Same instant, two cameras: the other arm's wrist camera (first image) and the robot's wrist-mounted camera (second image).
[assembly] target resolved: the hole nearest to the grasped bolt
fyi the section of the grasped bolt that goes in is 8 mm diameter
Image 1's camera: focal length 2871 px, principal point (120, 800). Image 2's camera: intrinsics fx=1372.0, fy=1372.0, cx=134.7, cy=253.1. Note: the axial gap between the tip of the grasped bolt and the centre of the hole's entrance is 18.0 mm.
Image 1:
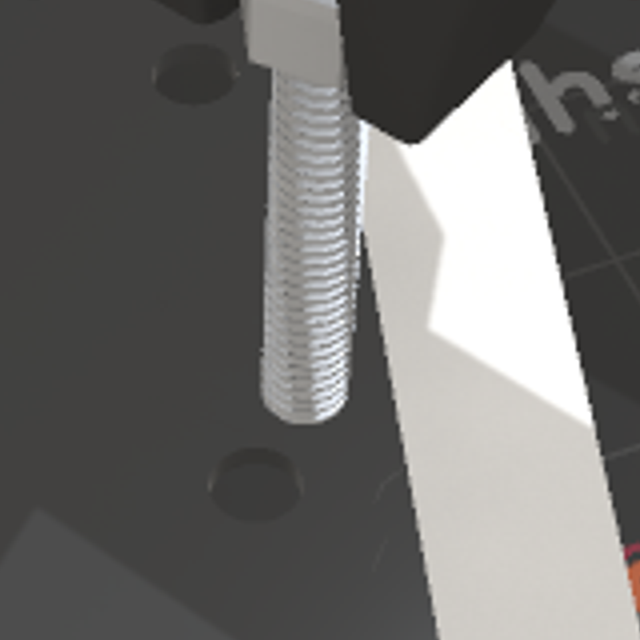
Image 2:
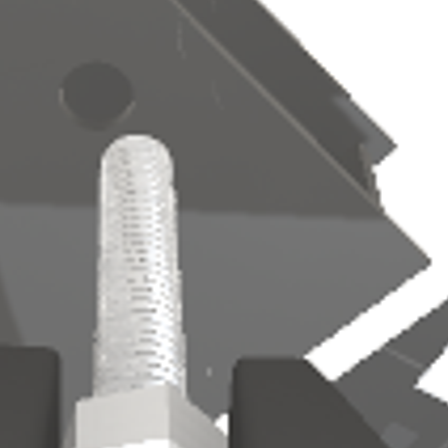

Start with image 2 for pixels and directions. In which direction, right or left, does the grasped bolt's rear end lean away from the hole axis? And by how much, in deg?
2° right

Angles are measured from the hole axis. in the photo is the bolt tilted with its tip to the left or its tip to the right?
left

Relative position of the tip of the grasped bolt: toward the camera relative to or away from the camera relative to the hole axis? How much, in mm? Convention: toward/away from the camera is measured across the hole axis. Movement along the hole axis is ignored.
0.6 mm toward

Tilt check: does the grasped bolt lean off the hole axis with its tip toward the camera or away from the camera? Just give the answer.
toward

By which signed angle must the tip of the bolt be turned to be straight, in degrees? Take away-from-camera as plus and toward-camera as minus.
+2°

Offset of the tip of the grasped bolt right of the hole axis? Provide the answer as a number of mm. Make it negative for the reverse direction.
5.4

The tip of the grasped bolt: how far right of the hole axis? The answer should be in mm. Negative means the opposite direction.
5.4

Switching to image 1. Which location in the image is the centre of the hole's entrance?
(255, 484)

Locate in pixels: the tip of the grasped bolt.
(304, 391)

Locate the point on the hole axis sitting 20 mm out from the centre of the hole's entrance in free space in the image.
(256, 349)

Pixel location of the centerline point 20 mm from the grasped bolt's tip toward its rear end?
(312, 249)

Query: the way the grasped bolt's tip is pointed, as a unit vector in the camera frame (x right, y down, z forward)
[0.02, 0.47, 0.88]

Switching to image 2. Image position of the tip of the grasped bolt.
(136, 165)

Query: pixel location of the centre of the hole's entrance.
(96, 96)

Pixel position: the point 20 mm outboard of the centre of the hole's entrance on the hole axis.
(86, 173)

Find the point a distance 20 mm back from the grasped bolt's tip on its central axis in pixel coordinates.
(138, 265)

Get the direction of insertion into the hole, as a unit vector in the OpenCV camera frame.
[0.03, -0.51, 0.86]

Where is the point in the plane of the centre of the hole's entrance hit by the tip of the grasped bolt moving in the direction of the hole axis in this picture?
(141, 96)

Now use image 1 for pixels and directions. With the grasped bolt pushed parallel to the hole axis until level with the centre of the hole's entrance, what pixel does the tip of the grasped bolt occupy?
(301, 511)

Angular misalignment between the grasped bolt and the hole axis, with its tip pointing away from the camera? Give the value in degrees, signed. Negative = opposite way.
3

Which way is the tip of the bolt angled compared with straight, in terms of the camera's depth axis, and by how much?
Away from the camera, 3°
